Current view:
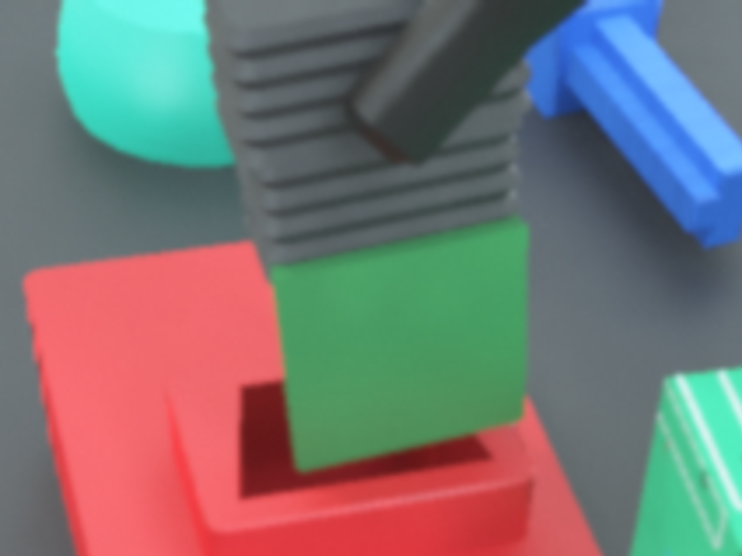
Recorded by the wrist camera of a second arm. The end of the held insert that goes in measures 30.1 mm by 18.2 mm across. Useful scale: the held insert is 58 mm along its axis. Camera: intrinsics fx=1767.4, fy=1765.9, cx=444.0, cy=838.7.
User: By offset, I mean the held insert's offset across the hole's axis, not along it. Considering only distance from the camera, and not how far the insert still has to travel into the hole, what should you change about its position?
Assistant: Move it closer to the camera
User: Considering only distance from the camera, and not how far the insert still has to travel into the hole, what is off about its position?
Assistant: It is too far from the camera
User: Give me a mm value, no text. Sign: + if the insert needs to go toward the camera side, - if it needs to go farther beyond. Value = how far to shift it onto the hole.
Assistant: 2
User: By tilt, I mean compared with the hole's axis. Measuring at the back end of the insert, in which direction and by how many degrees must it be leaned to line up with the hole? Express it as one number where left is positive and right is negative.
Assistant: -5°
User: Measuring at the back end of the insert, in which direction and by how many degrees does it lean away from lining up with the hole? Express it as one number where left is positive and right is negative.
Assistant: +5°
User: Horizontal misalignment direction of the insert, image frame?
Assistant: right
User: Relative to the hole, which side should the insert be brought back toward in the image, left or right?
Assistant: Left
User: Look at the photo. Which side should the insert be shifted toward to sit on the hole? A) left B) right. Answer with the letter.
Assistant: A
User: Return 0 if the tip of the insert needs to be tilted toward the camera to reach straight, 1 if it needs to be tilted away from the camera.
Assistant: 0
